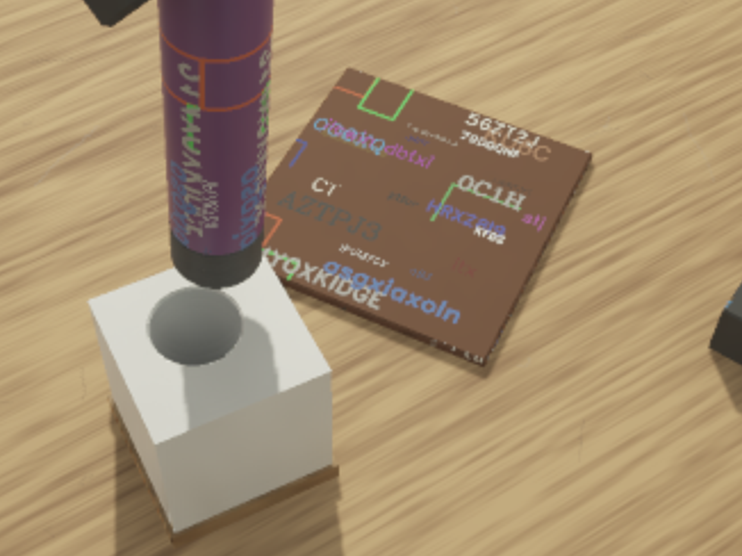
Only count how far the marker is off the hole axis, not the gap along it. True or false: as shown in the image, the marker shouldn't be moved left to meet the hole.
False

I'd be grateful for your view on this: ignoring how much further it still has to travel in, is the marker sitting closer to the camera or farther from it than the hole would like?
farther

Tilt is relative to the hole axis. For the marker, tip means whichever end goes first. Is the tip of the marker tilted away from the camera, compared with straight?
Yes

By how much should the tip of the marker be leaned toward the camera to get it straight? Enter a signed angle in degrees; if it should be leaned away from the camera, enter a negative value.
3°

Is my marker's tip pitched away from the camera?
Yes.

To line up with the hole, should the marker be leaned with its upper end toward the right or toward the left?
Its upper end should be leaned toward the left.
